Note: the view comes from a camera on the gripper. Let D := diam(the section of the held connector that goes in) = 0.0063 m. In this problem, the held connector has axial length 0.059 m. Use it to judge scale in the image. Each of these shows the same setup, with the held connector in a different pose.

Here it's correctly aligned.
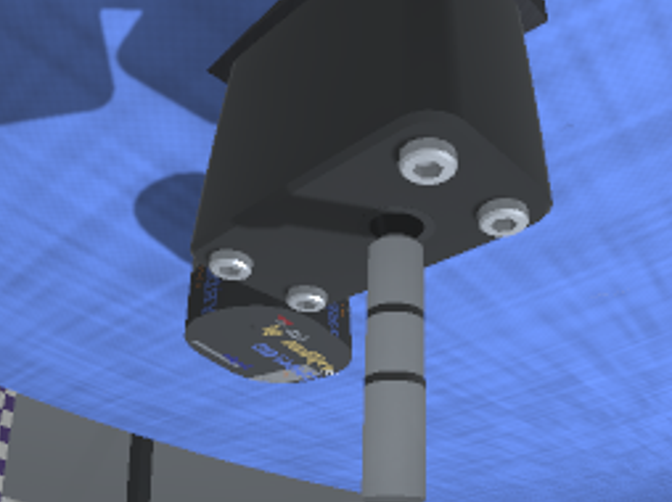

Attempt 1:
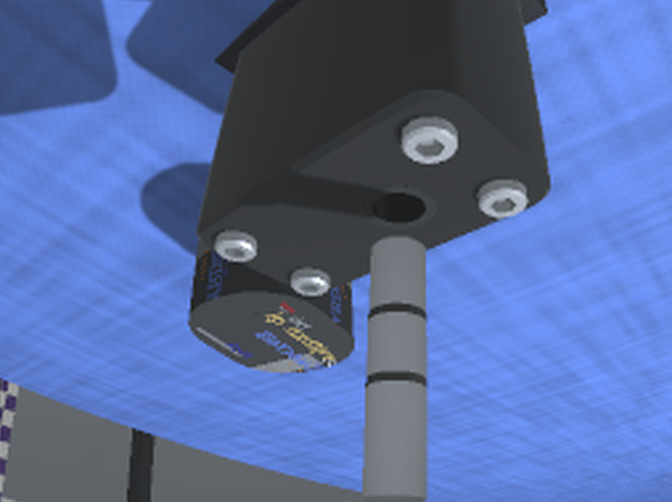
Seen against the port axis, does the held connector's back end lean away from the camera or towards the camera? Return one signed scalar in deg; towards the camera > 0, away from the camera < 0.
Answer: 0
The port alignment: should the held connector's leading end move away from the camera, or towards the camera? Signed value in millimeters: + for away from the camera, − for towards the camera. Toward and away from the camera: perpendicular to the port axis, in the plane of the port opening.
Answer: 0.1
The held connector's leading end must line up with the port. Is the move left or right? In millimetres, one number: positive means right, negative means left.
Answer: -0.1
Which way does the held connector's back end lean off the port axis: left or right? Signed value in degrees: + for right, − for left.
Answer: 0
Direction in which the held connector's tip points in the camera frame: [0.01, -0.85, 0.52]

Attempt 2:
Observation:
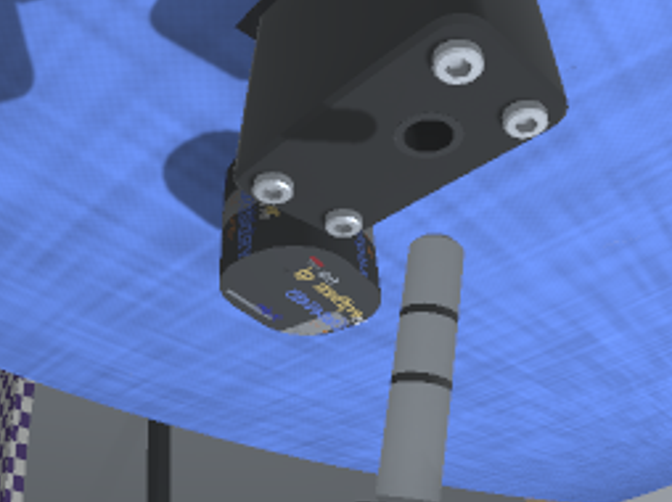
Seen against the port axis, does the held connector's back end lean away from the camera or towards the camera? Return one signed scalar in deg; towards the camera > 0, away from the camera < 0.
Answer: 0
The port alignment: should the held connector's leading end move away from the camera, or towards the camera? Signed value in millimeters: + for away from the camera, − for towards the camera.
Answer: 0.0
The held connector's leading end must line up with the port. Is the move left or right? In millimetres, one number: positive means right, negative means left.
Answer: 0.0
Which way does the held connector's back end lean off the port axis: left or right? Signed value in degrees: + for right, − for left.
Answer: -10
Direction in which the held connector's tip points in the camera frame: [0.12, -0.86, 0.50]

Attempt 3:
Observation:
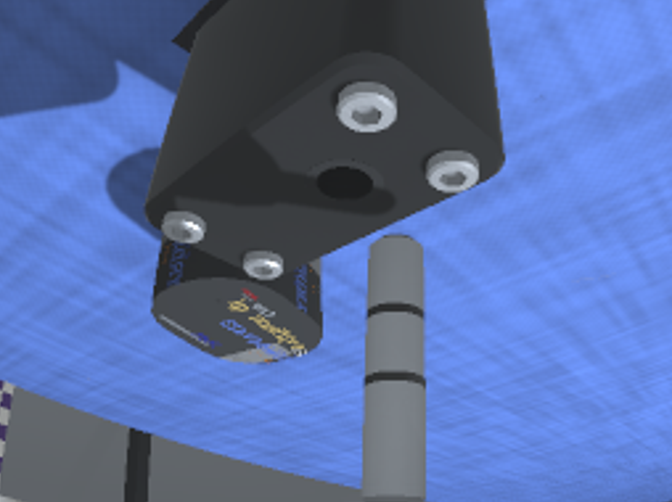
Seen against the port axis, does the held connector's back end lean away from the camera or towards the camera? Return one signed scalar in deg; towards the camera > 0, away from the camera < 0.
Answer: 0
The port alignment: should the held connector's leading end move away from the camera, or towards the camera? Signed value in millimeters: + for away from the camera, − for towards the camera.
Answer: -4.1
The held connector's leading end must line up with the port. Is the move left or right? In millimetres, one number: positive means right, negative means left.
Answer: -6.2
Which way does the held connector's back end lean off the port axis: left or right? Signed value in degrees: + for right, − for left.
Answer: 0
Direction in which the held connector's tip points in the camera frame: [0.00, -0.86, 0.52]

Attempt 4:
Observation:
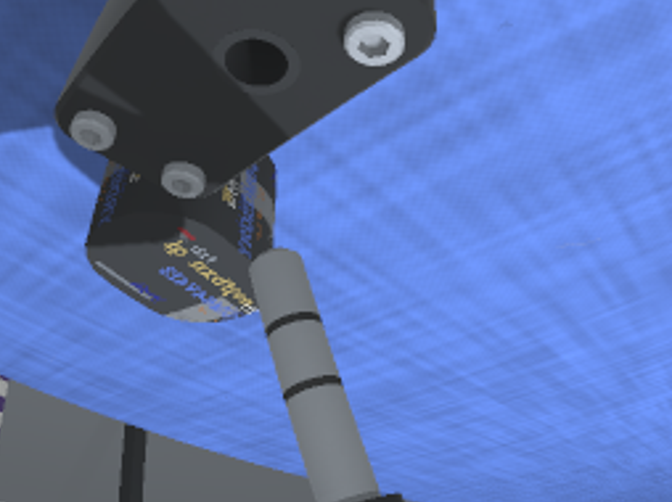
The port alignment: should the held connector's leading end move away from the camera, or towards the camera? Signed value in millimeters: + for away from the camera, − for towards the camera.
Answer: -19.2
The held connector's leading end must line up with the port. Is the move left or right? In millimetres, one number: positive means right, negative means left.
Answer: -5.6
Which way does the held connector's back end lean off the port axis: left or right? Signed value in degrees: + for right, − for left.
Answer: 19
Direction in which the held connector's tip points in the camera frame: [-0.34, -0.80, 0.49]
